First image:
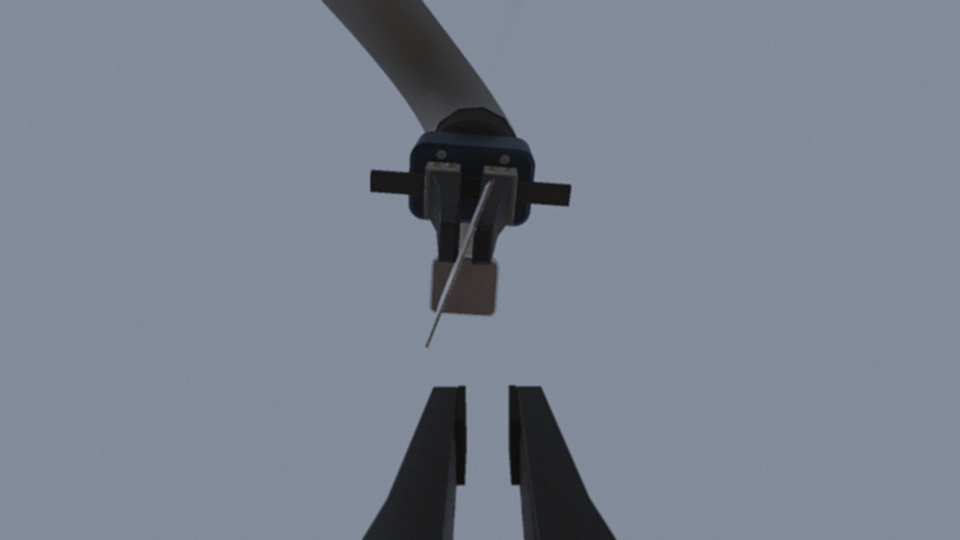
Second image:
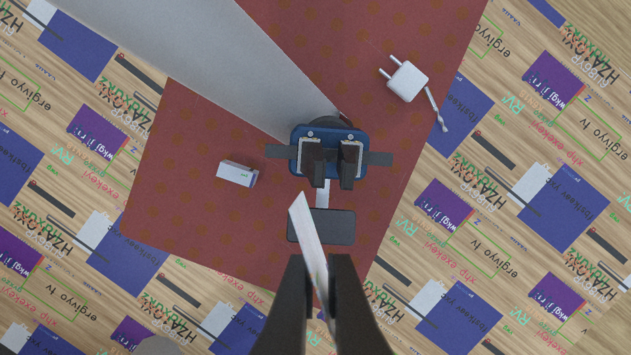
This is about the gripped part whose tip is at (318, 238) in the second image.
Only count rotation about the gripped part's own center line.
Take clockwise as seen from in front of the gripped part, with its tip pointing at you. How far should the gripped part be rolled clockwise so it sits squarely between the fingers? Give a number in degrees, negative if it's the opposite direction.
-18

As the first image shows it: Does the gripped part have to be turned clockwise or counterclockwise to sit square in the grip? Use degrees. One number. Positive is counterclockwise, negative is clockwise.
18
